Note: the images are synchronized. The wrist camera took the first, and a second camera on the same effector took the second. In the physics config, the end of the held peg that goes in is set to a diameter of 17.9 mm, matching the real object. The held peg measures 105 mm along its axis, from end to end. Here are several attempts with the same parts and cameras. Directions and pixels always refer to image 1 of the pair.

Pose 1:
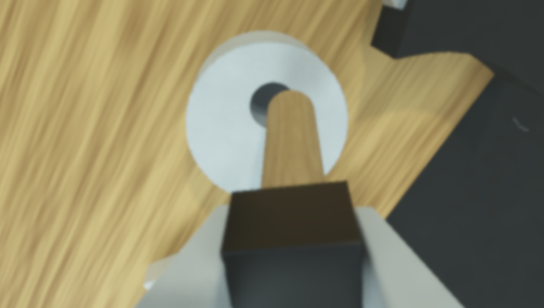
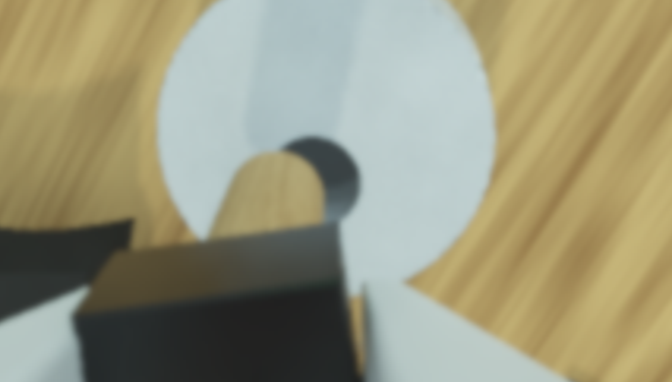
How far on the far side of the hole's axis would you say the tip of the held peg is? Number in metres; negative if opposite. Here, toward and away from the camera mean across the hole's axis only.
0.0020
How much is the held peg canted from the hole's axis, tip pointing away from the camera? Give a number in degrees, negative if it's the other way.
-2
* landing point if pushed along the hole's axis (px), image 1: (288, 106)

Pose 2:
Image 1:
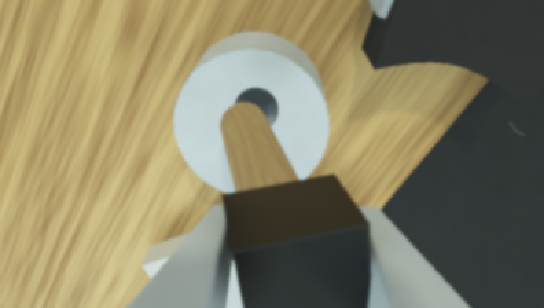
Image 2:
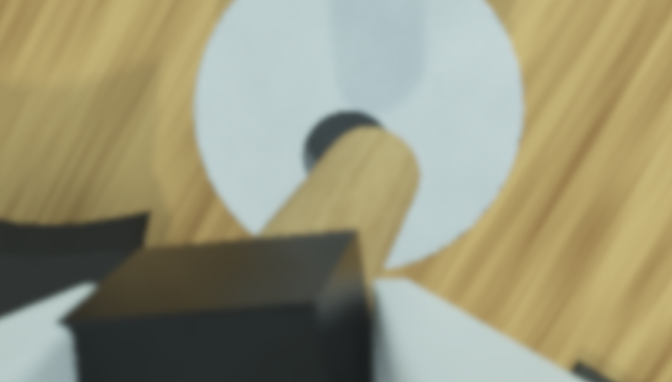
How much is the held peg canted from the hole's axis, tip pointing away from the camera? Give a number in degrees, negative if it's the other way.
5
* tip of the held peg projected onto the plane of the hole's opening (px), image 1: (246, 109)

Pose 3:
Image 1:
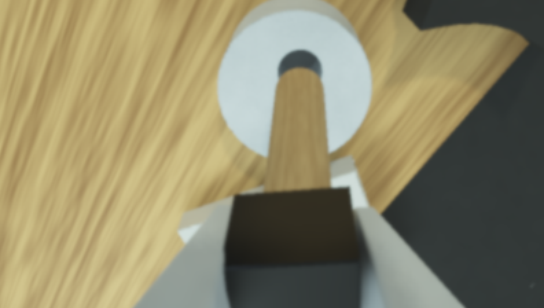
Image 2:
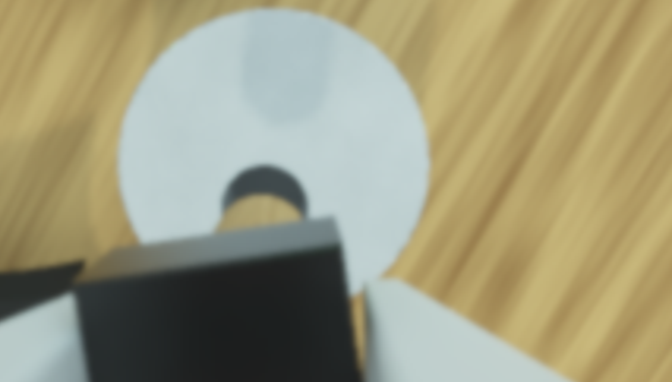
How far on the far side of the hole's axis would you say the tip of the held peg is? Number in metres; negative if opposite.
-0.0017
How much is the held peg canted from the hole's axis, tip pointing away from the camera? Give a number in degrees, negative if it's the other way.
-4
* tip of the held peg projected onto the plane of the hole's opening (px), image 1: (298, 68)

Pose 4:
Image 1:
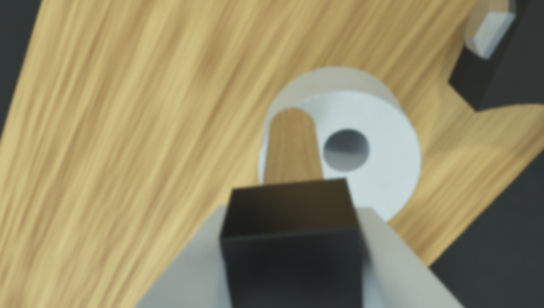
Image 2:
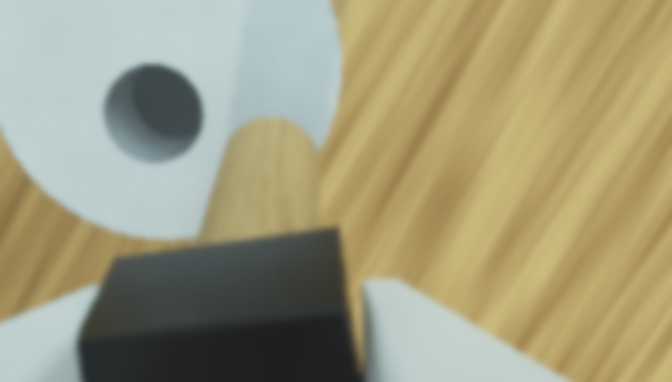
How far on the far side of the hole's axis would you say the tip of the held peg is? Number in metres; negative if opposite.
-0.0133
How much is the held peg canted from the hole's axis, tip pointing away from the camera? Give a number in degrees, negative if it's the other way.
5
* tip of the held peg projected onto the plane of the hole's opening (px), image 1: (292, 128)
